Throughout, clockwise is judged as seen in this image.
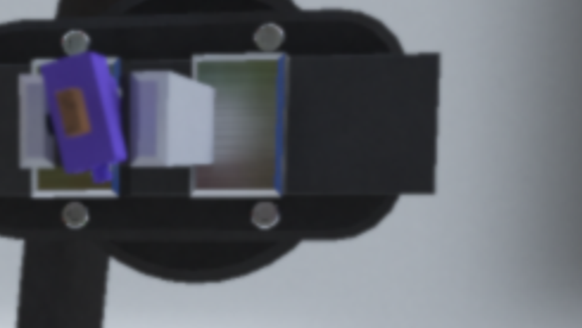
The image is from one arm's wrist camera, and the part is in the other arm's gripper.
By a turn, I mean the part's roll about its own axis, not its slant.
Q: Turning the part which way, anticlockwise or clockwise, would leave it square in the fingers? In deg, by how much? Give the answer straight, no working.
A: 14.2° clockwise
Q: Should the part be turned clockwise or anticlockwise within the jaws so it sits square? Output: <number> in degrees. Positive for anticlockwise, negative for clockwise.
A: -14.2
